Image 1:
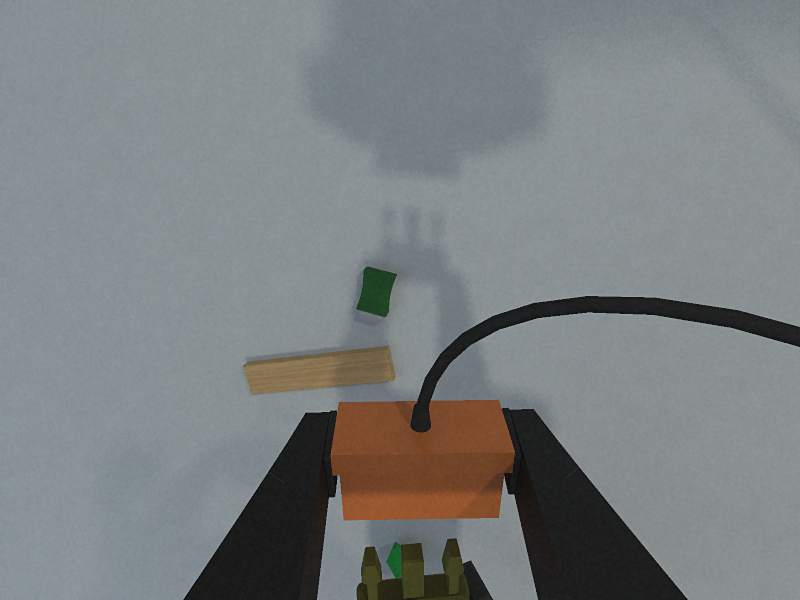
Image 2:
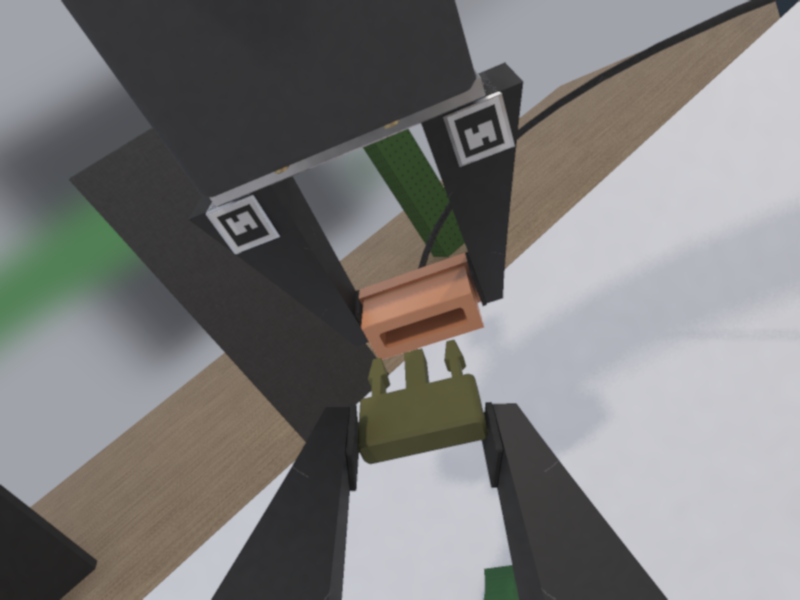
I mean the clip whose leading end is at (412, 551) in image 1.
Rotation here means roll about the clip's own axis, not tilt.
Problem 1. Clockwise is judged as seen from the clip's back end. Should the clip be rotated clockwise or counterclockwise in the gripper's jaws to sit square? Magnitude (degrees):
clockwise, 16°
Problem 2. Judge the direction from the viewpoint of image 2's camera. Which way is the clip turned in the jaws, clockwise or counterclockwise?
counterclockwise
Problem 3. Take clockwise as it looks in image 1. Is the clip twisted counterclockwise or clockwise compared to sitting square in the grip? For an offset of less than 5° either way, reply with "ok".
clockwise
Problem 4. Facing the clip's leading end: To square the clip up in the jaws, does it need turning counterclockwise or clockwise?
counterclockwise
